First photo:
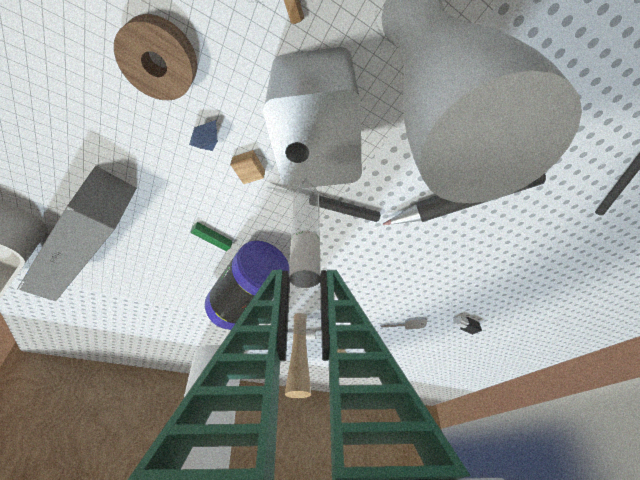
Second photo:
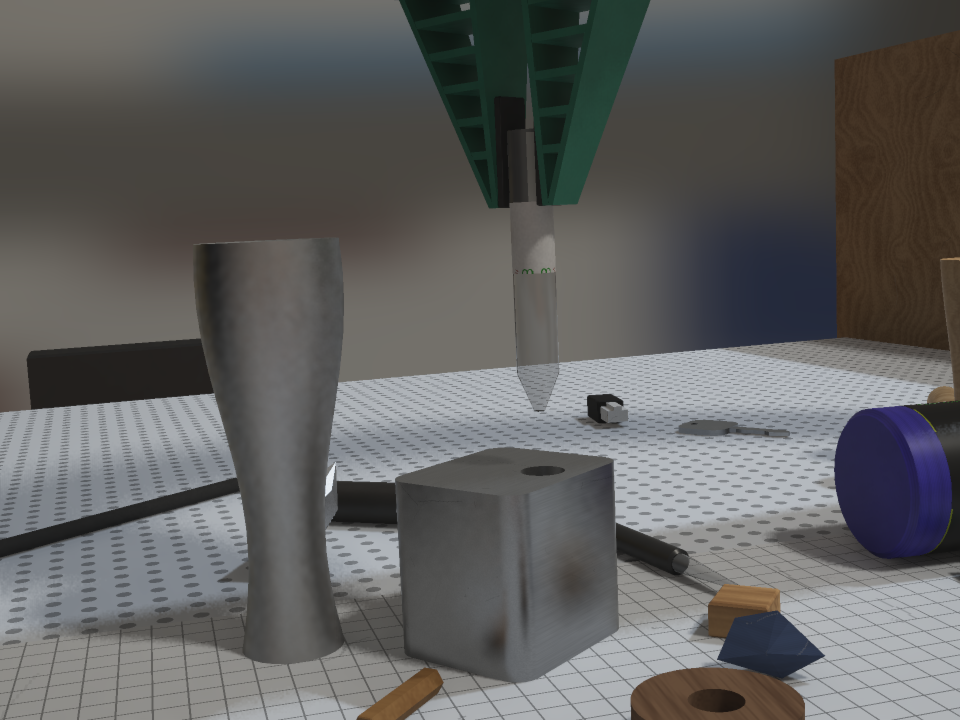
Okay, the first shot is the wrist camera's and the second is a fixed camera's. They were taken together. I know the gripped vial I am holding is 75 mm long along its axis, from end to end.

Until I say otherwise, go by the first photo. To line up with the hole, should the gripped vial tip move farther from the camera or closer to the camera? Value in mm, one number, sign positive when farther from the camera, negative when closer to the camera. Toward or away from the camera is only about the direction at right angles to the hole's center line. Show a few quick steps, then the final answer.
The first photo: tip at [306, 180], hole at [297, 152]
The second photo: tip at [539, 410], hole at [542, 470]
Let g be the gap along the axis, d the offset away from the first photo's camera, and s the offset to the right in the first photo
s ≈ 5.0 mm
In the first photo it looks 12.3 mm out along the axis: 0.56 g + 0.83 d - 0.02 s = 12.3
In the second photo it looks 16.3 mm out along the axis: 0.98 g + 0.15 d + 0.15 s = 16.3
Solving: g = 15.1 mm, d = 4.7 mm
=> -4.7

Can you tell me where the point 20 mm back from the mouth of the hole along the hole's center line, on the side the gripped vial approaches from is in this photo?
[295, 178]

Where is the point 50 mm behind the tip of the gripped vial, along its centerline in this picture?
[305, 265]

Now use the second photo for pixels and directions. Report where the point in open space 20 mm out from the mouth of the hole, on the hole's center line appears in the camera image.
[539, 397]

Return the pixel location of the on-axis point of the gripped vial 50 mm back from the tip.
[532, 226]

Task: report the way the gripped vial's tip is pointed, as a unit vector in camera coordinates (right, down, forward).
[0.05, 0.99, 0.12]

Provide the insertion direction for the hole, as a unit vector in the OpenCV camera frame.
[0.05, 0.99, 0.12]

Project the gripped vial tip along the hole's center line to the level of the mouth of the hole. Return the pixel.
[541, 465]

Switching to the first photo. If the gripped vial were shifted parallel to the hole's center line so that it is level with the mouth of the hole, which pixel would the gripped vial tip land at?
[306, 161]
